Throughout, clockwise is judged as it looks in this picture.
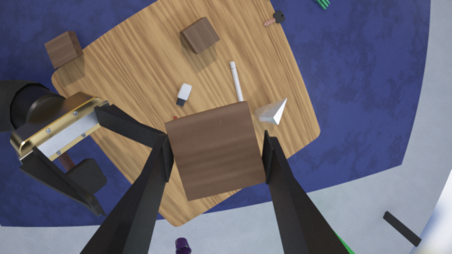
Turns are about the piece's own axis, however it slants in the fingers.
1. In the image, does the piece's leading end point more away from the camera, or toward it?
away
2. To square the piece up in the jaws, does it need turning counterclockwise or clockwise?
clockwise
